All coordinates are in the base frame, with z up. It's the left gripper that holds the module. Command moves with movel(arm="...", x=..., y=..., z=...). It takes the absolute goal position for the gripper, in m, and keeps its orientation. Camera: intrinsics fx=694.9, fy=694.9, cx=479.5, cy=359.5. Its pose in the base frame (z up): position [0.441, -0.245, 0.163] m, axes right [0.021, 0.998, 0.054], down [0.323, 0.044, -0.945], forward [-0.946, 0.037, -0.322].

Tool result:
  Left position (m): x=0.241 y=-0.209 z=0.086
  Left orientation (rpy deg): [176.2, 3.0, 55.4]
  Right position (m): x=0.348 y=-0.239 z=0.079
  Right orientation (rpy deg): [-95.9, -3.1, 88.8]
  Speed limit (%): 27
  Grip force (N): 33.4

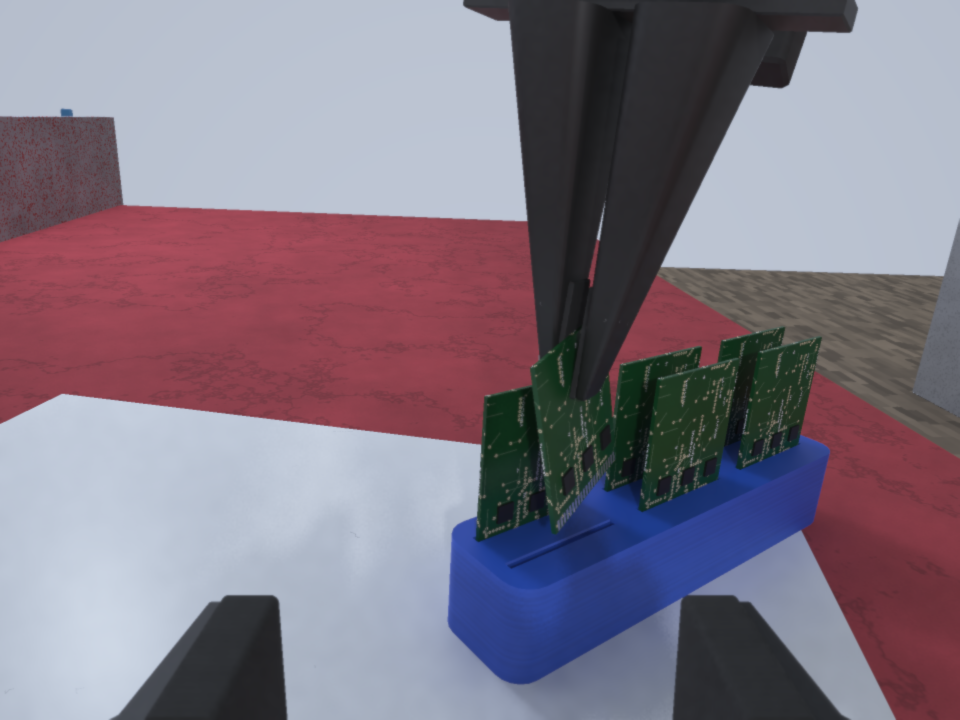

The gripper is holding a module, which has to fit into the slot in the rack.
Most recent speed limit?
27%

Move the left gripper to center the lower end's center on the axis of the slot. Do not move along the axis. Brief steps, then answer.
Now at x=0.241 y=-0.209 z=0.086
Move by x=0.006 y=-0.007 z=0.000
x: 0.241 + 0.006 = 0.247
y: -0.209 - 0.007 = -0.216
z: 0.086 + 0.000 = 0.086
Final answer: movel(arm="left", x=0.247, y=-0.216, z=0.086)
